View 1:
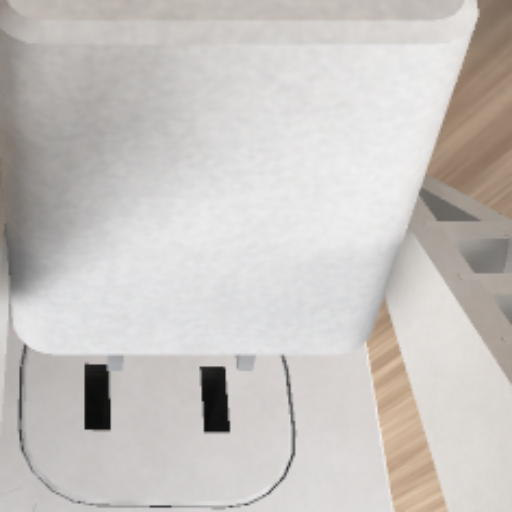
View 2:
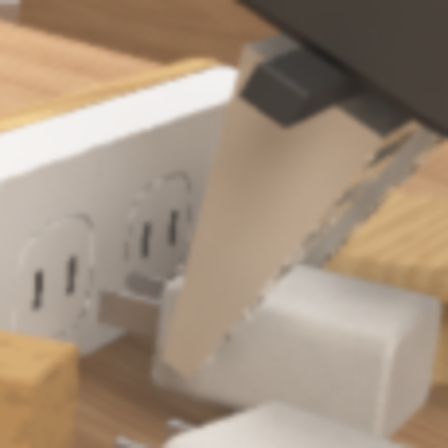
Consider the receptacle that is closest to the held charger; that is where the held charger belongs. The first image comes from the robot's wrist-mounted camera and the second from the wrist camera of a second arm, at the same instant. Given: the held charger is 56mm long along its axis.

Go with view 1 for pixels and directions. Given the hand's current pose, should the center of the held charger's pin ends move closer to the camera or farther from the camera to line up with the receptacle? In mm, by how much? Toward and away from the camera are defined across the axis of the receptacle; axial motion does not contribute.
farther, 0.1 mm
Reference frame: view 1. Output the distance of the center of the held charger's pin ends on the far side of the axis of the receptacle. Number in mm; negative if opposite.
-0.1
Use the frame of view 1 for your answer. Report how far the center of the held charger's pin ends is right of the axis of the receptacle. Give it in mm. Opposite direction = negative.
1.0
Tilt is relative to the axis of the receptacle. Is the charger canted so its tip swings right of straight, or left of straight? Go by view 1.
Right
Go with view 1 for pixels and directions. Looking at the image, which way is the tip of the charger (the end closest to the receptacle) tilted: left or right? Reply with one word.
right
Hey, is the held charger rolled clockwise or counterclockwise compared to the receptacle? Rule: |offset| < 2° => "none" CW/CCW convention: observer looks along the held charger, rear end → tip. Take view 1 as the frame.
none
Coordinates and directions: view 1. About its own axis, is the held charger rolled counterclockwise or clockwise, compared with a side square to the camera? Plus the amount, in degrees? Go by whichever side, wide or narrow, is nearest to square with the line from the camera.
counterclockwise, 9°
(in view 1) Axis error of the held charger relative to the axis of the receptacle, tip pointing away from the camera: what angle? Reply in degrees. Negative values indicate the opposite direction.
-2
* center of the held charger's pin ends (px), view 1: [177, 344]
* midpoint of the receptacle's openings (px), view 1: [156, 397]
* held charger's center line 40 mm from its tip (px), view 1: [208, 78]
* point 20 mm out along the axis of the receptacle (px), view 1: [175, 305]
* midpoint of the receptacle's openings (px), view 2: [55, 282]
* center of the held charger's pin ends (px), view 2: [113, 295]
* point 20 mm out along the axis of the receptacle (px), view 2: [151, 304]
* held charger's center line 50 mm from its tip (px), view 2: [379, 364]
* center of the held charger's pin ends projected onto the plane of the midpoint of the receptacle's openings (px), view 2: [52, 281]
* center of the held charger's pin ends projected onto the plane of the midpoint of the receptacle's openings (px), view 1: [165, 400]
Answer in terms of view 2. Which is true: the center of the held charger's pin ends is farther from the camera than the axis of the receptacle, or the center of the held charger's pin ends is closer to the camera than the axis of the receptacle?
closer
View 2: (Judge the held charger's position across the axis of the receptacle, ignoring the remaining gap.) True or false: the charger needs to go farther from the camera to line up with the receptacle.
True
